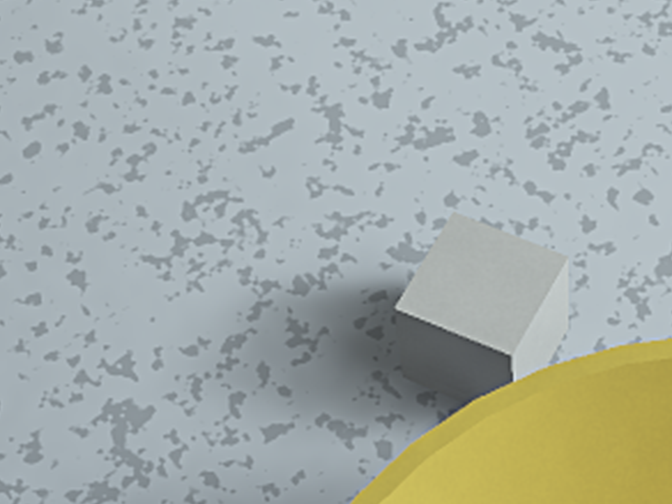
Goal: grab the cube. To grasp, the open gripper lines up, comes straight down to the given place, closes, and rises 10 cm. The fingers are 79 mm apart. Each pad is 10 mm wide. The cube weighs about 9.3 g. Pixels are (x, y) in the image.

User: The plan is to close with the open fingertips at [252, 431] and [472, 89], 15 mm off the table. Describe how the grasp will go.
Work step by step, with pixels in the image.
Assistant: Way in: clear.
Between the pads: nothing. They close 7 mm to the side of it.
Answer: The fingers miss it, and close on air.
